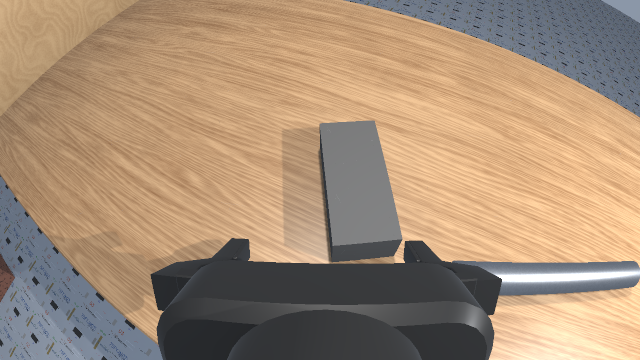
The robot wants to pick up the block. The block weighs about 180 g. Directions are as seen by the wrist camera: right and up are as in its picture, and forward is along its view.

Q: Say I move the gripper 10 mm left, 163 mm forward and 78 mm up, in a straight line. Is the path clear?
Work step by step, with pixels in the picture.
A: Path of the gripper's tip: [326, 250] to [313, 132]
Height above the table: 102 mm to 12 mm
After 132 mm, a finger hits the block at [369, 156].
Answer: No
